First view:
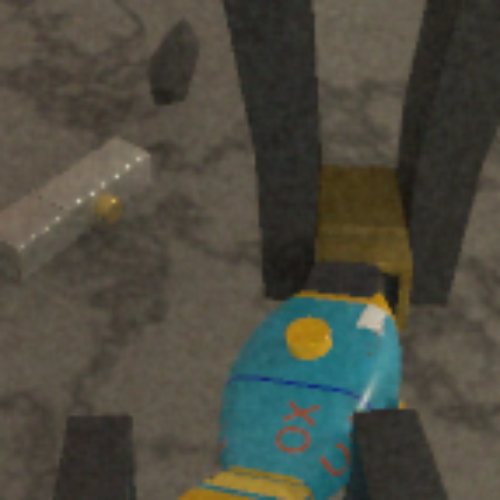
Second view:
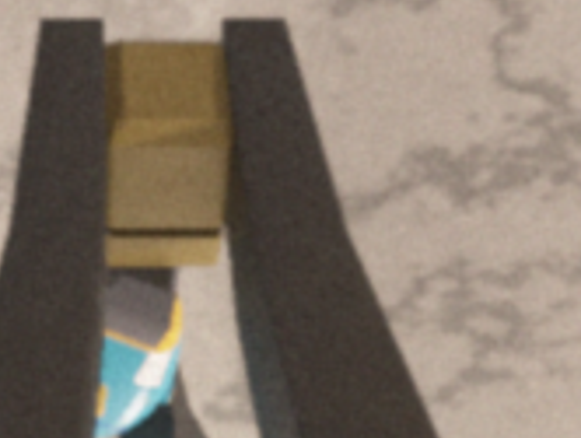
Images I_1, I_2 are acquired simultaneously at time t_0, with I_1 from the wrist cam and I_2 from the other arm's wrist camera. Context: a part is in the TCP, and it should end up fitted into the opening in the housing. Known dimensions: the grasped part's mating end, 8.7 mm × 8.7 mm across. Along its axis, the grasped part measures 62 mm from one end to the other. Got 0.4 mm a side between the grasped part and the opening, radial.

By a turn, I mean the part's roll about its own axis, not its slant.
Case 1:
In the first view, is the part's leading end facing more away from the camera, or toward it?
Away

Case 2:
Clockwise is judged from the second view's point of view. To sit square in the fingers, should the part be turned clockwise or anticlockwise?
Anticlockwise

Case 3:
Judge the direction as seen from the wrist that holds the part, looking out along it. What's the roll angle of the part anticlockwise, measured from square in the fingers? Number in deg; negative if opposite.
11
